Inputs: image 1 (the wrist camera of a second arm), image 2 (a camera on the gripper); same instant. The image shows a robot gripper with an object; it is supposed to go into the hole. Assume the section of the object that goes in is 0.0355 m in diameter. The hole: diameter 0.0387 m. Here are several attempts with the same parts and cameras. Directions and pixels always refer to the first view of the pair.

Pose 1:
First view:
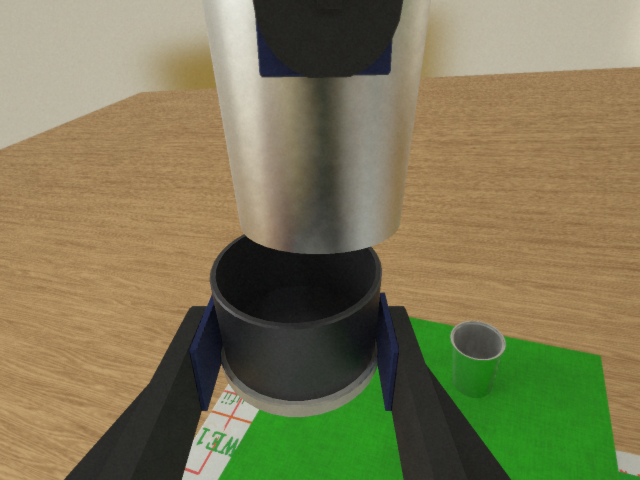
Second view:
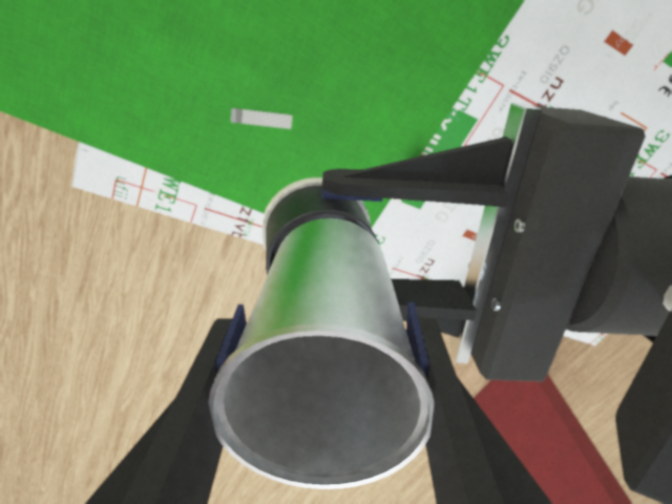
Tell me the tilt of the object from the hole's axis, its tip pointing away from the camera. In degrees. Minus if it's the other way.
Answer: -9

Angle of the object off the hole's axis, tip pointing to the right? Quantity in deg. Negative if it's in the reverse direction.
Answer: 0
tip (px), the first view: (320, 218)
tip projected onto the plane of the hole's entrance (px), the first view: (320, 264)
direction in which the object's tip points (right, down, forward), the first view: [0.01, 0.91, 0.42]
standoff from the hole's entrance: 0.013 m

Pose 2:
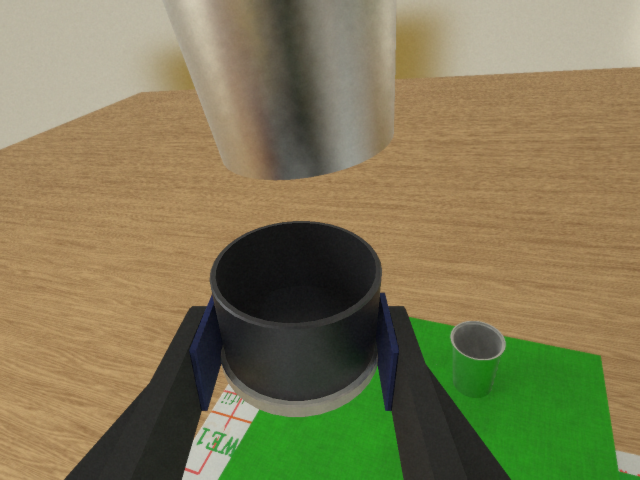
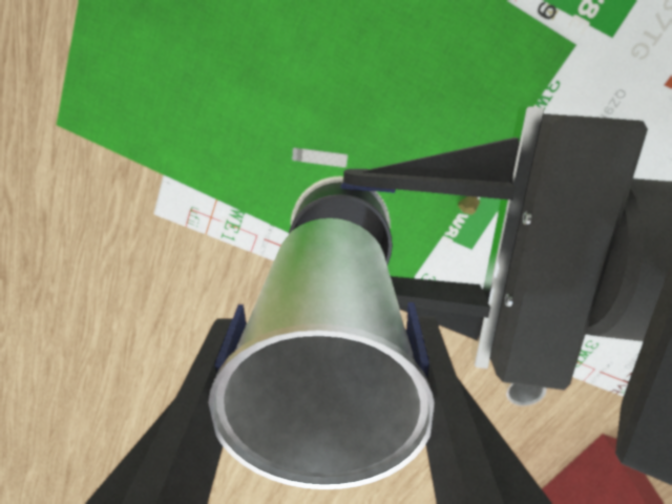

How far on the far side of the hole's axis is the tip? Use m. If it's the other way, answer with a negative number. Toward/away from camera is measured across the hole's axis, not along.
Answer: 0.003

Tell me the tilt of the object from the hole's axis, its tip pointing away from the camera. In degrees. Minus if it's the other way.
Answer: 0

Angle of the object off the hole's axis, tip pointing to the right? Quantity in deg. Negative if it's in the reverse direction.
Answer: 8
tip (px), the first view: (306, 139)
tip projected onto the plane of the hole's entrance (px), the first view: (310, 257)
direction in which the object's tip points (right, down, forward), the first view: [0.15, 0.81, 0.57]
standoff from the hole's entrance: 0.031 m

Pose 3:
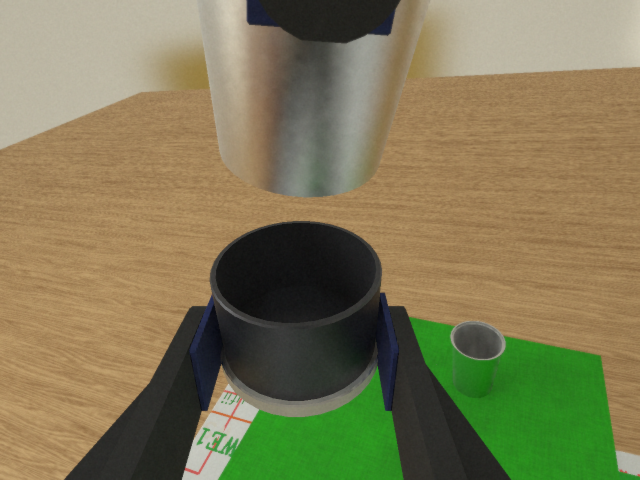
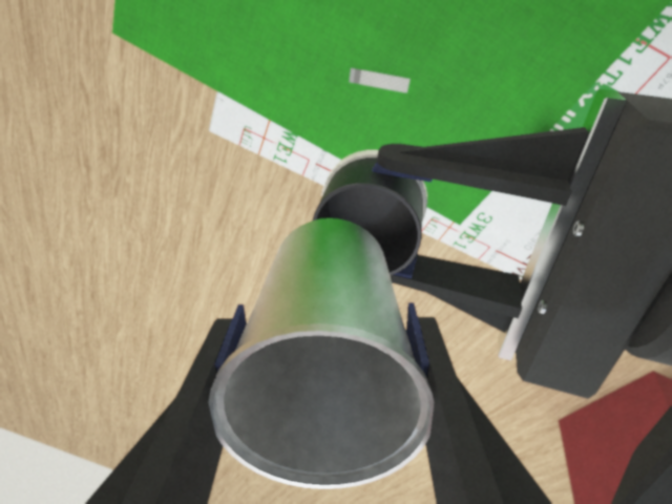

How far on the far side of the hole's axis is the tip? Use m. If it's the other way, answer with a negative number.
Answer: 0.008

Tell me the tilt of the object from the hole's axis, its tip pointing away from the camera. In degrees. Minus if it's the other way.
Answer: 10

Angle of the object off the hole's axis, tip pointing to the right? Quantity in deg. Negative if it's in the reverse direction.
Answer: -6
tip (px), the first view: (301, 148)
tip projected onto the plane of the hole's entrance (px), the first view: (305, 245)
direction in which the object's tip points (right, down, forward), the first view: [-0.10, 0.72, 0.69]
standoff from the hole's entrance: 0.027 m

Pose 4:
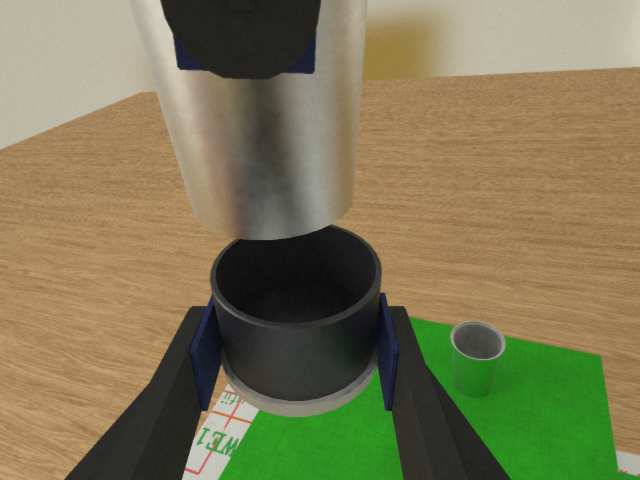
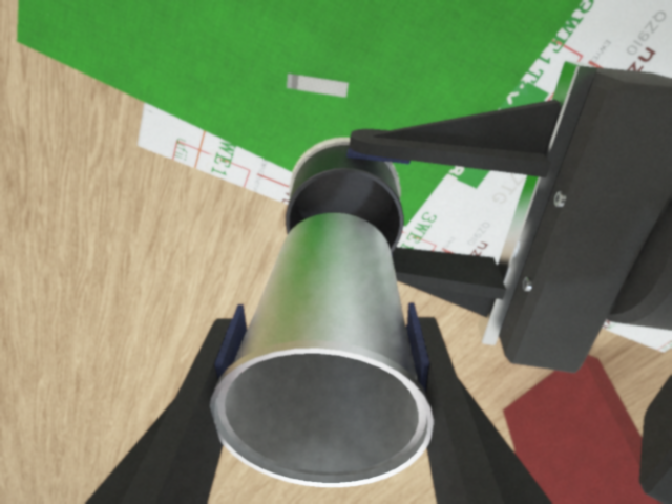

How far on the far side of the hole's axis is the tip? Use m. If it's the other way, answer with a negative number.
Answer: 0.003

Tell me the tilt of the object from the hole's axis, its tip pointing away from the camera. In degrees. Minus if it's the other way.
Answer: -2

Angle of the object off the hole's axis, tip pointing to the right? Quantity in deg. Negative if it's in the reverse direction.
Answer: 1
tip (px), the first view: (274, 197)
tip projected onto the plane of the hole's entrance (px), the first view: (279, 258)
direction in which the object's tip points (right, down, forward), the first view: [0.04, 0.84, 0.54]
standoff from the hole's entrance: 0.017 m

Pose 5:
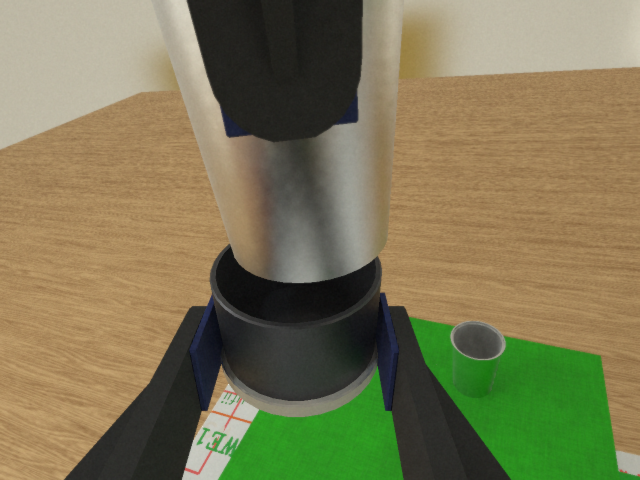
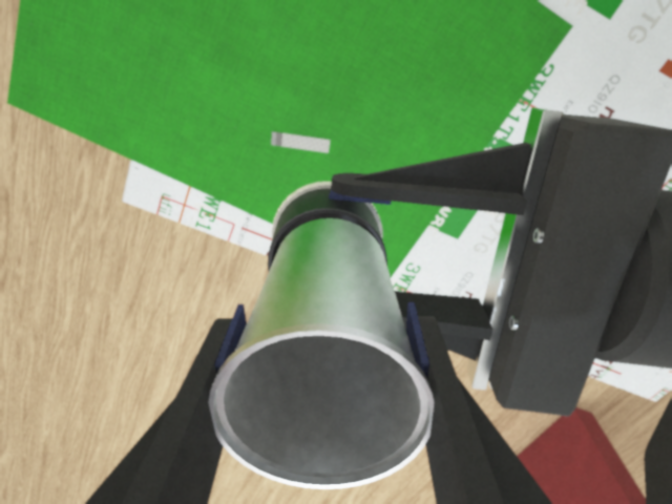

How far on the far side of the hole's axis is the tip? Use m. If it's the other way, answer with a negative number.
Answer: -0.001

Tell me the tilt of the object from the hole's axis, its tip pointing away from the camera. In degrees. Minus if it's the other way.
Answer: -2

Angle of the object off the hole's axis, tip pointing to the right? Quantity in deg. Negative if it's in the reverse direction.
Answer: 4
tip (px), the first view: (309, 234)
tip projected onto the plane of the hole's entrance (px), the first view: (310, 266)
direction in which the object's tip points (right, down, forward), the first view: [0.09, 0.84, 0.53]
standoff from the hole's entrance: 0.009 m

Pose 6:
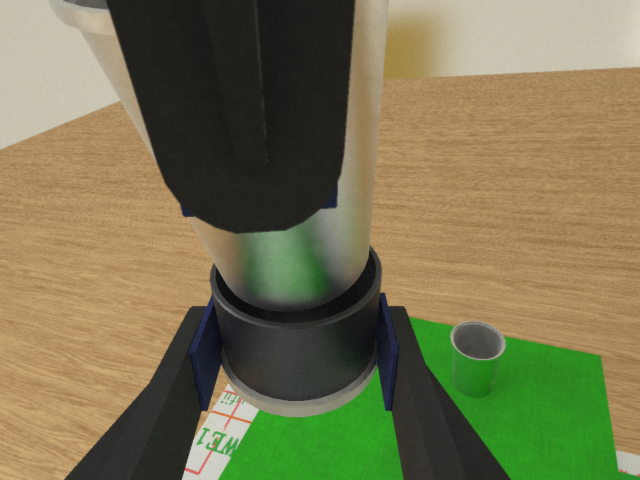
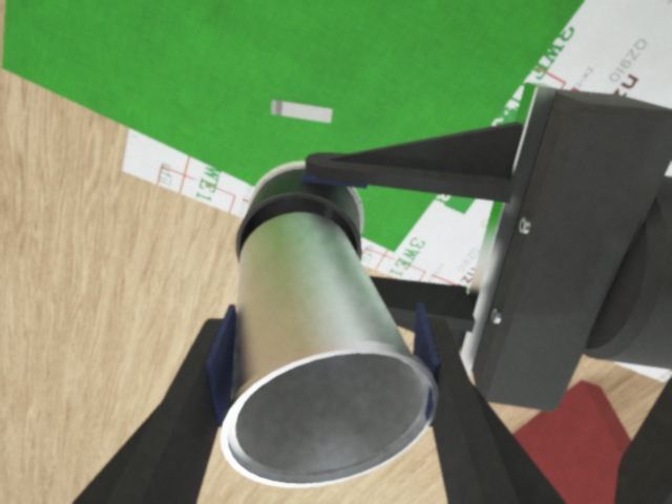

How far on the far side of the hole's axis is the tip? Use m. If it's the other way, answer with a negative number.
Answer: 0.000

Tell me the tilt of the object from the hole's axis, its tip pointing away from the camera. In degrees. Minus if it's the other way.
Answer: 13

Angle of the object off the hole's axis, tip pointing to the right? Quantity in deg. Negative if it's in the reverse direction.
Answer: 6
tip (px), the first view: (294, 247)
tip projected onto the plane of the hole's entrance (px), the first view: (295, 264)
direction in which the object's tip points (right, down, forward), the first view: [0.10, 0.67, 0.74]
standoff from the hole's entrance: 0.005 m
